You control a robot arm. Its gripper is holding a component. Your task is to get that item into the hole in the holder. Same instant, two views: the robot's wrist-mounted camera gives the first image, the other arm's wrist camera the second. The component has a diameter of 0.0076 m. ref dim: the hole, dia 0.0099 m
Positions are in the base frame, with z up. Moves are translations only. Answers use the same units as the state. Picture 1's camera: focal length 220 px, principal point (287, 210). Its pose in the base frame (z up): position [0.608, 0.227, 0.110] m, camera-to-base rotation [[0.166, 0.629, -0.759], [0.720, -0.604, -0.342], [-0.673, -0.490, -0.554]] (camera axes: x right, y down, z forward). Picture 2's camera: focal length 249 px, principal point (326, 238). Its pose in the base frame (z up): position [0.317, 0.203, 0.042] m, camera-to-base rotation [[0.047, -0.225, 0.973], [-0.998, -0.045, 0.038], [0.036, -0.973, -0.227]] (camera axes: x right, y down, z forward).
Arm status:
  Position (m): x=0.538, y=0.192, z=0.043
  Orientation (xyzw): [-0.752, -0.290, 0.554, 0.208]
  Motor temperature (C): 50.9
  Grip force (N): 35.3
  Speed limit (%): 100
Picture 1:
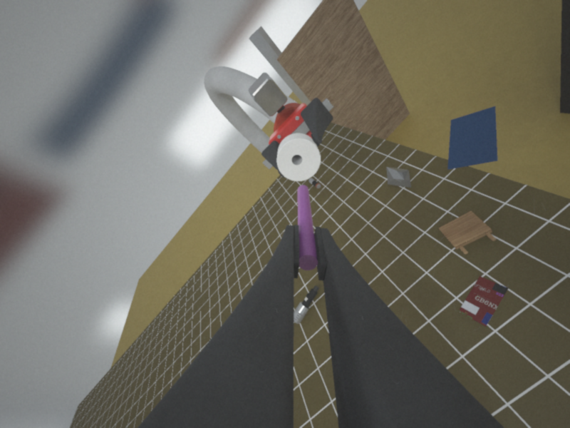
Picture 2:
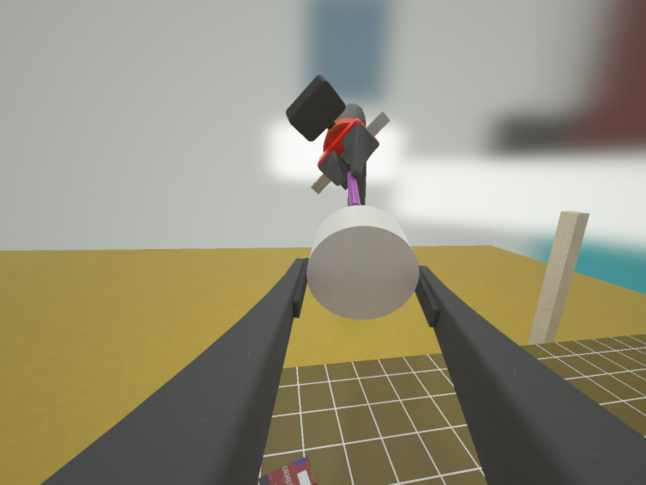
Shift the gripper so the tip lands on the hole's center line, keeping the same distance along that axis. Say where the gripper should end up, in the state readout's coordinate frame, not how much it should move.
x=0.537, y=0.193, z=0.046
